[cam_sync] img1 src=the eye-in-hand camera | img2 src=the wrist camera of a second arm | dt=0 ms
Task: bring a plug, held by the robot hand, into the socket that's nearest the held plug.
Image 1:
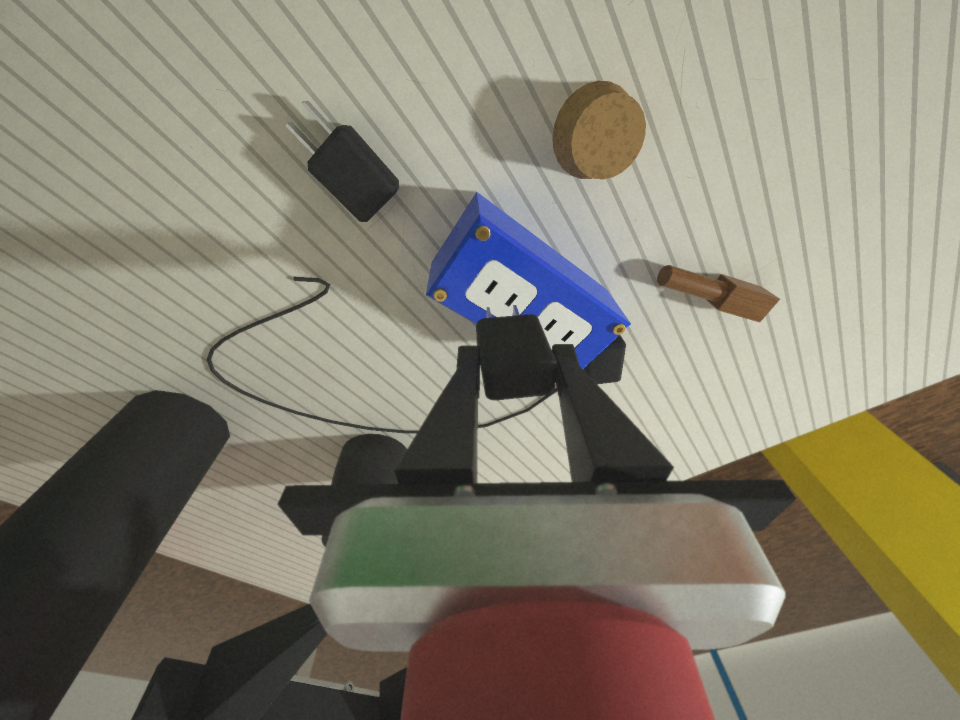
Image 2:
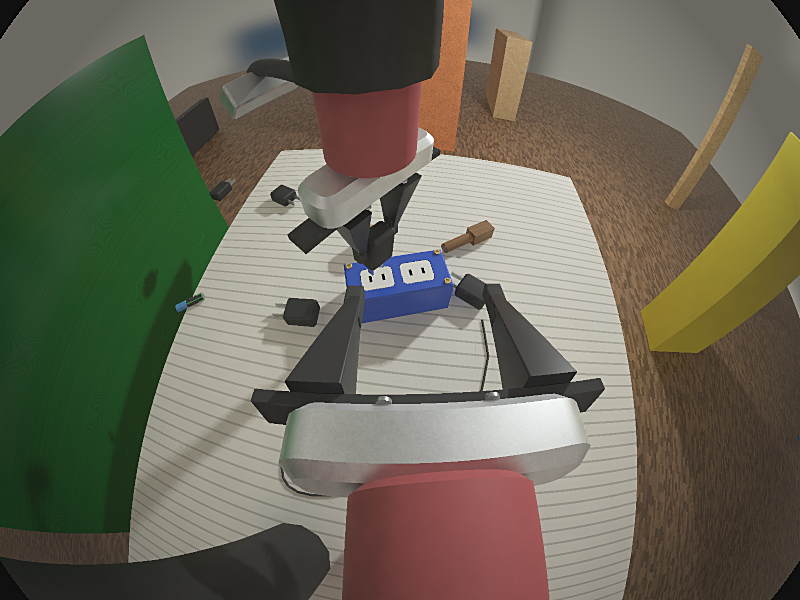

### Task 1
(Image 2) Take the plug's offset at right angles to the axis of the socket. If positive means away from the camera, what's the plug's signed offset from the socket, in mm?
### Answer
-1.8 mm

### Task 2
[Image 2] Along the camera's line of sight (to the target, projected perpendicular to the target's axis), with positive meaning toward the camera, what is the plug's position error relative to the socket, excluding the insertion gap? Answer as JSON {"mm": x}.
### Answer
{"mm": 1.8}

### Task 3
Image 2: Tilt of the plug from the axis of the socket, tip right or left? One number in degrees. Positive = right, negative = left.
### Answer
-5

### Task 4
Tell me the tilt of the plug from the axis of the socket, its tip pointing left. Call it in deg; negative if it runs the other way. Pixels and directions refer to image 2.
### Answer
+5

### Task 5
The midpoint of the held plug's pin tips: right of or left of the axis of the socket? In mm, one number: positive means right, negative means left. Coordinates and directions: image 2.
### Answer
-0.4

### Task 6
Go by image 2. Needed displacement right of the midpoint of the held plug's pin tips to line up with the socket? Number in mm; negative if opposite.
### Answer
+0.4

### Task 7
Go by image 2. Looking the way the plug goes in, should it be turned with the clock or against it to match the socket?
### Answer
With it

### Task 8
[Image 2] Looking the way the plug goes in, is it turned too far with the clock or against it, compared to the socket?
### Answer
Against it
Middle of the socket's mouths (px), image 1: [501, 293]
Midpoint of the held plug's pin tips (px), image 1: [501, 311]
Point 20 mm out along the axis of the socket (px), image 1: [505, 313]
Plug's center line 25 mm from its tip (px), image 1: [510, 343]
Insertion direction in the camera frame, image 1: [-0.05, -0.61, 0.79]
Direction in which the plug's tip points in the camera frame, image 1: [-0.12, -0.65, 0.75]
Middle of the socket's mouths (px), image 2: [376, 278]
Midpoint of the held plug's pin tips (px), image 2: [375, 269]
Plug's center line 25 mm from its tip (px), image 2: [376, 252]
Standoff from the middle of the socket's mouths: 15.9 mm
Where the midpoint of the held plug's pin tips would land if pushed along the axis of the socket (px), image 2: [376, 279]
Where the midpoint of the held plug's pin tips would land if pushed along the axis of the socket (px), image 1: [498, 295]
